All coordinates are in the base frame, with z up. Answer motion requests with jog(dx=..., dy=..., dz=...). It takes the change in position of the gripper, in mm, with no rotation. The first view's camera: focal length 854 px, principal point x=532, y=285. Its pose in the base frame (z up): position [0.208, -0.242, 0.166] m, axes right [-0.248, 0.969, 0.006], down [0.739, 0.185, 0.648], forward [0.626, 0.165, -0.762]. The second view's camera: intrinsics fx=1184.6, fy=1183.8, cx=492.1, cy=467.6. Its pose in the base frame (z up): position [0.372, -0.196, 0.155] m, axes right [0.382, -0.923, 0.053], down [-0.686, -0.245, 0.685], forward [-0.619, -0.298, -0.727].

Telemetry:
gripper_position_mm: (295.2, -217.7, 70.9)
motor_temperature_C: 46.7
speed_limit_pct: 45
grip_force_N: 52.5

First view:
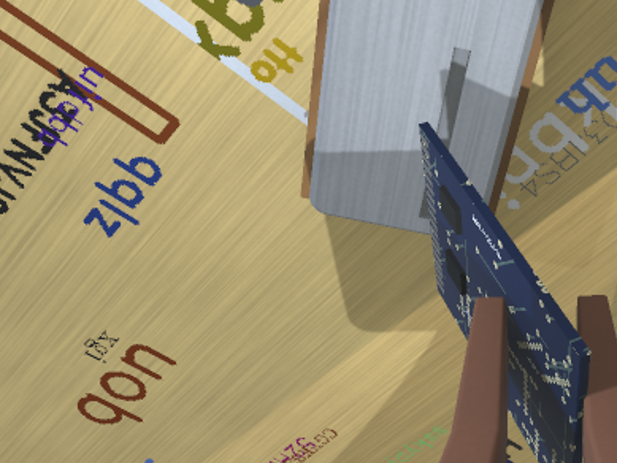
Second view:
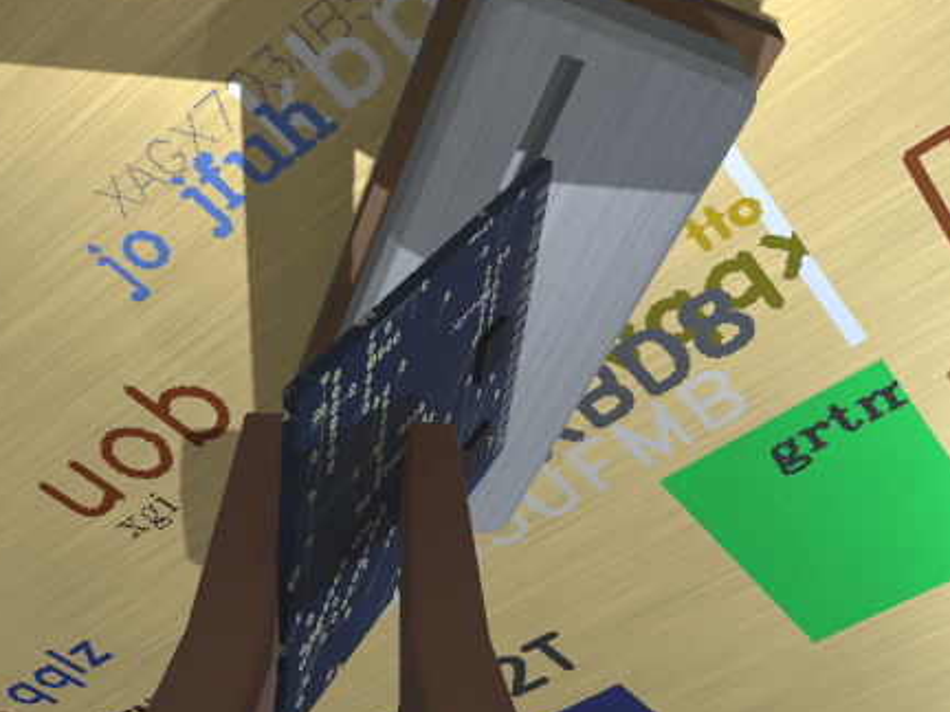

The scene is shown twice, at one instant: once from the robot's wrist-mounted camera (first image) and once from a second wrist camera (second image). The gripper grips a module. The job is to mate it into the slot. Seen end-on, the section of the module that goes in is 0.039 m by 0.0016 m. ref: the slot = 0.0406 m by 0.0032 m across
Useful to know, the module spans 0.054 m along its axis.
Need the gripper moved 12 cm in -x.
jog(dx=-120.0, dy=0.0, dz=0.0)
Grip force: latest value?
52.5 N
